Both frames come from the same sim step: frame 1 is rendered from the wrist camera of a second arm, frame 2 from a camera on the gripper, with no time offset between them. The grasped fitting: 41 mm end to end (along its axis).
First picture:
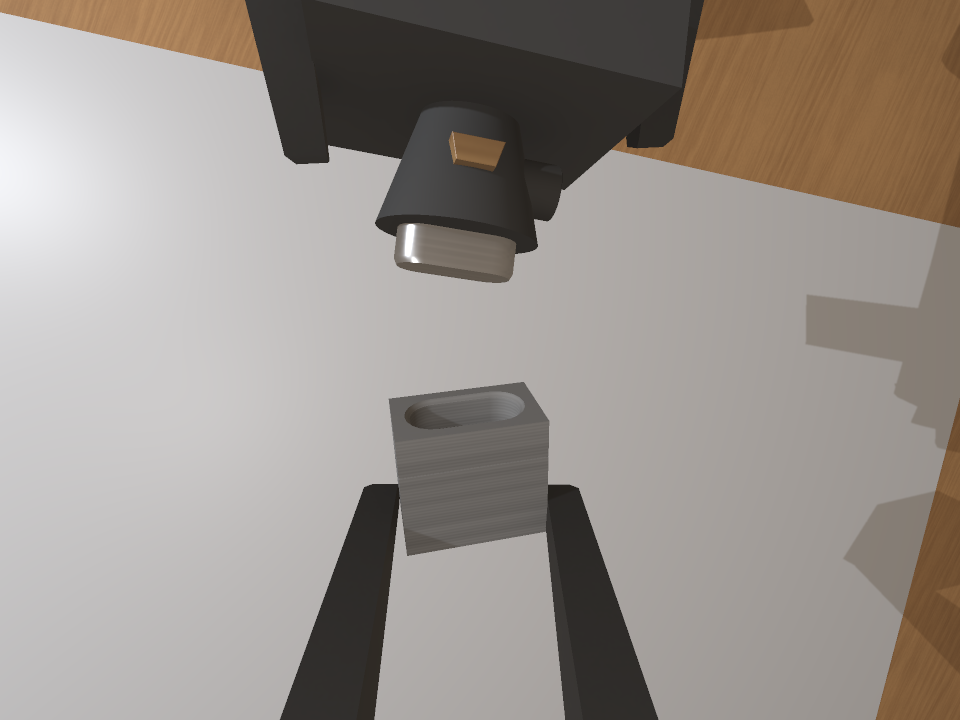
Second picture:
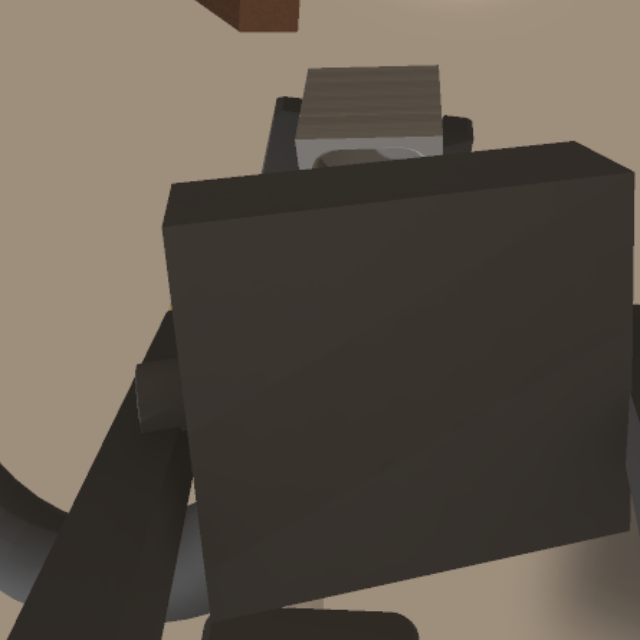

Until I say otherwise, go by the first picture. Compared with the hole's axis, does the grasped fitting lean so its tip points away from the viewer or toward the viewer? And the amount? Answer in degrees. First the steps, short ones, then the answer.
If it were straight, the grasped fitting would be seen about 75° from end-on
It's seen about 100° from end-on
Its tail end leans 100 - 75 = 25° away from the viewer, so its tip points toward the viewer
Final answer: 25° toward

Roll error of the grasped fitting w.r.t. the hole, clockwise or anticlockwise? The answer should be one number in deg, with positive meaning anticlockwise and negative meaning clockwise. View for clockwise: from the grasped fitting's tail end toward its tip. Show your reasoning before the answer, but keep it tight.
Across its tip, its midline runs from [396, 264] to [507, 281]
Matched to the hole, that would run from [397, 264] to [507, 281]
So it's rolled about 1° clockwise
Final answer: -1

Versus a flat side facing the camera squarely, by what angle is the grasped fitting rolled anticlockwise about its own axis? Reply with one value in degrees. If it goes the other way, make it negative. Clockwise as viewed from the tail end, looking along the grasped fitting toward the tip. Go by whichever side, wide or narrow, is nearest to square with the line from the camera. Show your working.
Across its tip, its midline runs from [396, 264] to [507, 281]
Square to the camera, that would run from [397, 265] to [509, 280]
So it's rolled about 8° anticlockwise
Final answer: 8

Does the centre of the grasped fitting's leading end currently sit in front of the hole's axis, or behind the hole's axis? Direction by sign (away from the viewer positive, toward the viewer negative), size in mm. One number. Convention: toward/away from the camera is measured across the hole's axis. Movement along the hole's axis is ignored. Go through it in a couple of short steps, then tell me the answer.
The first picture: tip at [453, 273], hole at [465, 409]
The second picture: tip at [361, 261], hole at [371, 171]
Let g be the gap along the axis, d the offset away from the first picture's camera, and s the offset to the right in the first picture
s ≈ -0.9 mm
In the first picture it looks 22.1 mm out along the axis: 0.87 g + 0.48 d = 22.1
In the second picture it looks 14.0 mm out along the axis: 0.63 g - 0.77 d + 0.05 s = 14.0
Solving: g = 24.4 mm, d = 1.8 mm
Final answer: 1.8

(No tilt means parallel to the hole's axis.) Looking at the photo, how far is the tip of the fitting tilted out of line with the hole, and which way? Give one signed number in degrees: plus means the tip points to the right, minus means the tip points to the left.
-9°
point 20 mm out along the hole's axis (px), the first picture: [460, 301]
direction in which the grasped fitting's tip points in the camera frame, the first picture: [-0.11, 0.99, -0.03]
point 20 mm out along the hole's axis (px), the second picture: [367, 250]
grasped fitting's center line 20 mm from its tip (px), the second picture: [386, 315]
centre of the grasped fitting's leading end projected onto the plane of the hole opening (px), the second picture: [367, 163]
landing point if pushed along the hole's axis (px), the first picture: [460, 404]

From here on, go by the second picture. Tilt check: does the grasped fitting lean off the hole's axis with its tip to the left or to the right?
left

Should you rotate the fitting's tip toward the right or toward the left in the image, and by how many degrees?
Toward the right, 11°
